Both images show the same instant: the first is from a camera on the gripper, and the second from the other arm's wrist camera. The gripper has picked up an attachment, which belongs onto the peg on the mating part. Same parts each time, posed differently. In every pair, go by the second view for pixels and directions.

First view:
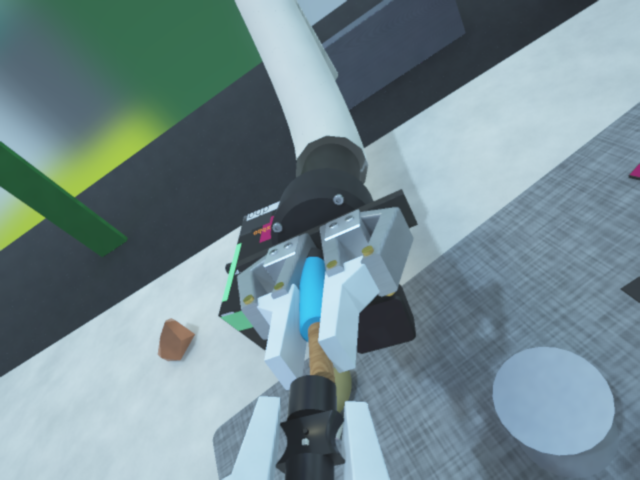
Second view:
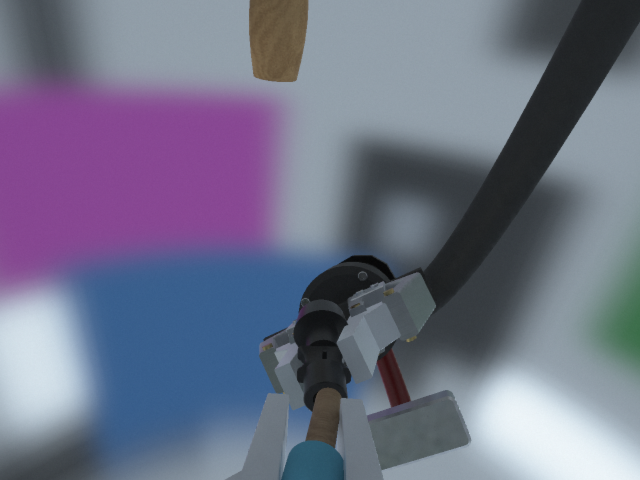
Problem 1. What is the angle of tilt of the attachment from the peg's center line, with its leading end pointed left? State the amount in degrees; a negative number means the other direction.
-11.7

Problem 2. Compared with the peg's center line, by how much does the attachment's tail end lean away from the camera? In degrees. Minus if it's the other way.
-9.4

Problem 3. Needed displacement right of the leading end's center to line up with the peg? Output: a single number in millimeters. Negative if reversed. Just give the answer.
1.0
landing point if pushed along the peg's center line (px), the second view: (323, 411)
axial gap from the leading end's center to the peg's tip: 5.7 mm

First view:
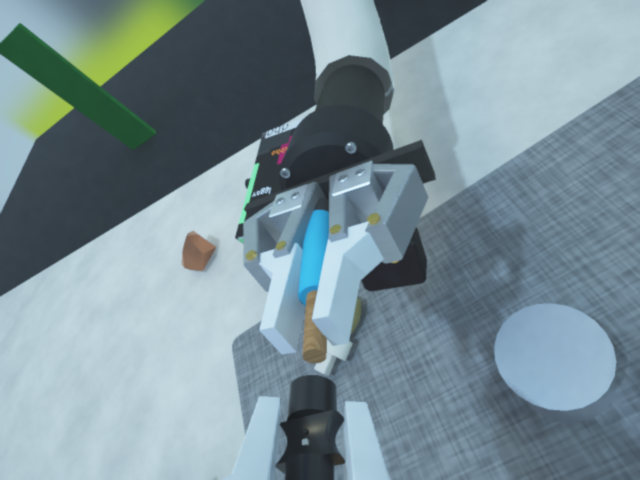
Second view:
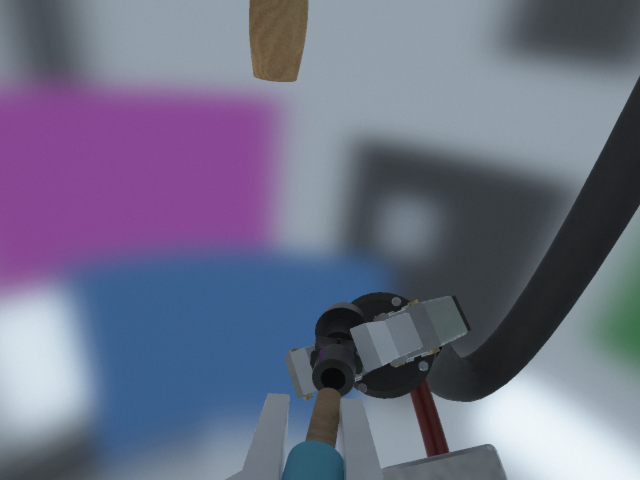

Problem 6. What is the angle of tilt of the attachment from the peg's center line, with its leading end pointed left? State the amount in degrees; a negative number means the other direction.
0.0

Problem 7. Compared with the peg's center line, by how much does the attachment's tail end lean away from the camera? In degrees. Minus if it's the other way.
0.0

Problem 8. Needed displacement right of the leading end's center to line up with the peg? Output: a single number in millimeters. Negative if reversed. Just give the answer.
0.0
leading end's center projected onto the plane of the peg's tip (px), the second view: (329, 399)
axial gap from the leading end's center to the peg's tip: 10.7 mm
